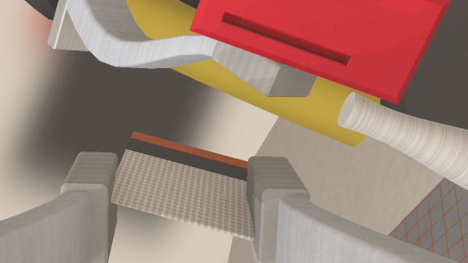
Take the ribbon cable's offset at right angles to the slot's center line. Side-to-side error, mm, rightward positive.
-22 mm
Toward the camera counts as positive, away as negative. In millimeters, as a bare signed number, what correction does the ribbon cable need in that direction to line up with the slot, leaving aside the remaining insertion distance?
26
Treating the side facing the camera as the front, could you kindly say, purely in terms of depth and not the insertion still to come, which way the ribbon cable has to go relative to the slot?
Toward the front
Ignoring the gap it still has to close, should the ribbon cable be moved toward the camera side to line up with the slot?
Yes
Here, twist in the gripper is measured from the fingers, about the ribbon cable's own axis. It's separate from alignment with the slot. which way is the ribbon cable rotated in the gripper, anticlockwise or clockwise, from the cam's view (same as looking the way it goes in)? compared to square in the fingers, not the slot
clockwise
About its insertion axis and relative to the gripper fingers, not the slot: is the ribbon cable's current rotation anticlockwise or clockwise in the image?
clockwise
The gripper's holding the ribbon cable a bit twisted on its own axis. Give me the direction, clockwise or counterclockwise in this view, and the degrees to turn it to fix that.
Counterclockwise, 12.1°
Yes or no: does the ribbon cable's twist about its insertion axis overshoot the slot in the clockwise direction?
No
